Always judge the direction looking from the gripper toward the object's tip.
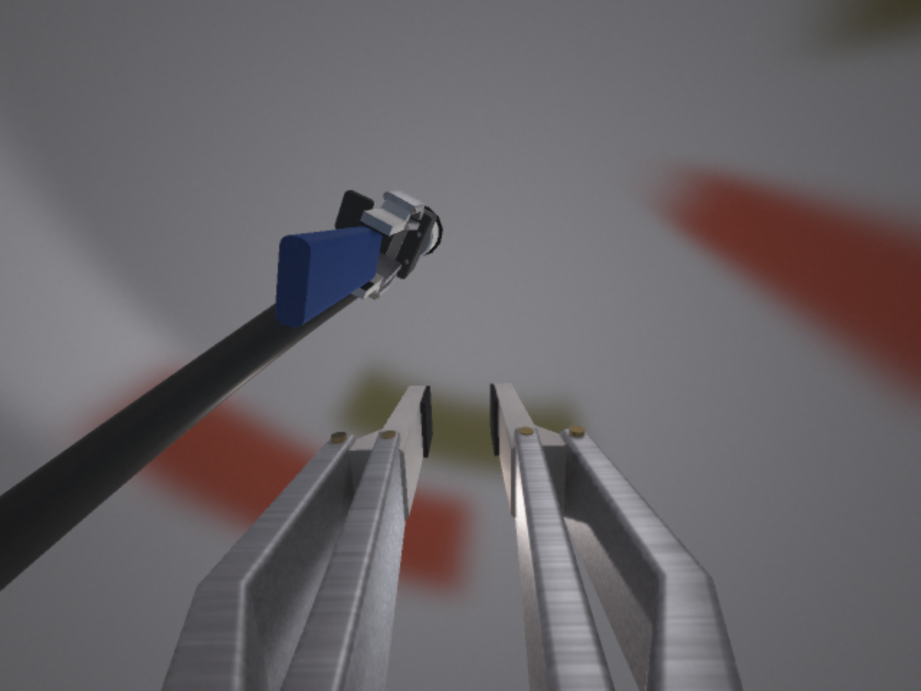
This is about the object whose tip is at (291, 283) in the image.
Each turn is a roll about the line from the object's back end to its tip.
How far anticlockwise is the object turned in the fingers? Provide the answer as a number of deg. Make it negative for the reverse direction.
-12
